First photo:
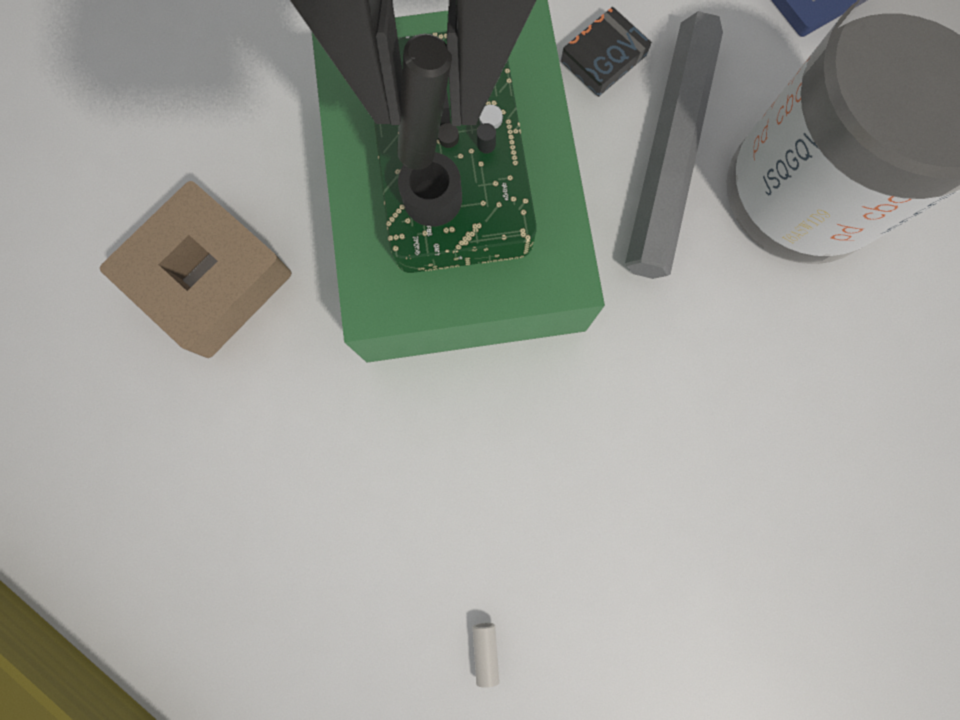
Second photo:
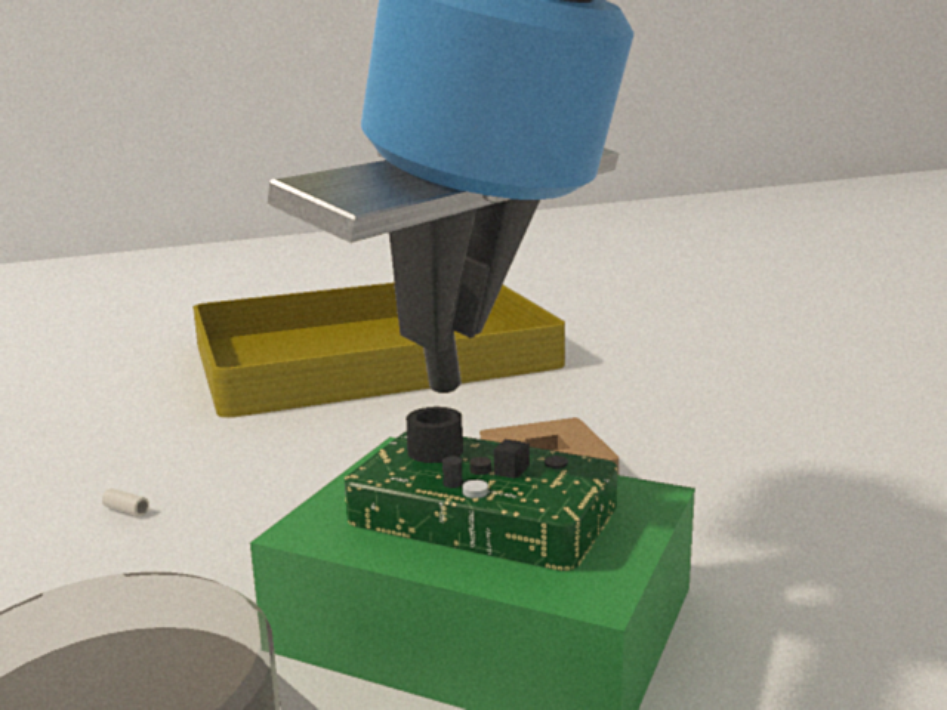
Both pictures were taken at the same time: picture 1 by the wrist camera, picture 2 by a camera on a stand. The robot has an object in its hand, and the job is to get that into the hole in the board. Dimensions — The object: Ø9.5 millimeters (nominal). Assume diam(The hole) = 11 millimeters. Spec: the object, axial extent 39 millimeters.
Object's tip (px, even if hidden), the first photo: (415, 154)
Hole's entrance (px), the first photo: (429, 180)
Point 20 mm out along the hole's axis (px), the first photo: (421, 141)
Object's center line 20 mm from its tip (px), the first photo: (421, 109)
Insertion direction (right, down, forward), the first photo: [0.00, 0.18, 0.98]
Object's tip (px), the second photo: (445, 387)
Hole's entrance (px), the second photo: (434, 416)
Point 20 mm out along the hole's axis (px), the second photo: (431, 353)
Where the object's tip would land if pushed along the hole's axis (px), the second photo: (446, 415)
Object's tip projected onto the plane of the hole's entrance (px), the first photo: (419, 171)

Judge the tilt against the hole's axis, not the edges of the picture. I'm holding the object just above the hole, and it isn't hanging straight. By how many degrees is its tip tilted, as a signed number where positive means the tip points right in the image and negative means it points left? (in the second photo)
6°

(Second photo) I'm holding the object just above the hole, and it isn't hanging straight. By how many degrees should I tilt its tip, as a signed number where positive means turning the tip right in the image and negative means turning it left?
-6°

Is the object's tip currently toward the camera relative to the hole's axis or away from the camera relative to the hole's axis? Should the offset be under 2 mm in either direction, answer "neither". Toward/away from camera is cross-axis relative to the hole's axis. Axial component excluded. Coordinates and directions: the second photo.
neither

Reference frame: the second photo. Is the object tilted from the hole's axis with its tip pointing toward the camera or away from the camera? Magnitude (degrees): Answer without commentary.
Away, 8°

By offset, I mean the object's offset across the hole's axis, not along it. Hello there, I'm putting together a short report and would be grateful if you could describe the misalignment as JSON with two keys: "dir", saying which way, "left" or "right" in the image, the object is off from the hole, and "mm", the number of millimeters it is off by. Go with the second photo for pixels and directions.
{"dir": "right", "mm": 3.8}

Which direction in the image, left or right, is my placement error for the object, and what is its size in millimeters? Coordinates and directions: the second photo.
Right, 3.8 mm

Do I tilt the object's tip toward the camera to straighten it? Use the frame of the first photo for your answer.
Yes.

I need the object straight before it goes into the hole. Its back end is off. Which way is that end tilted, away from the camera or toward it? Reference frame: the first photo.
Toward the camera.
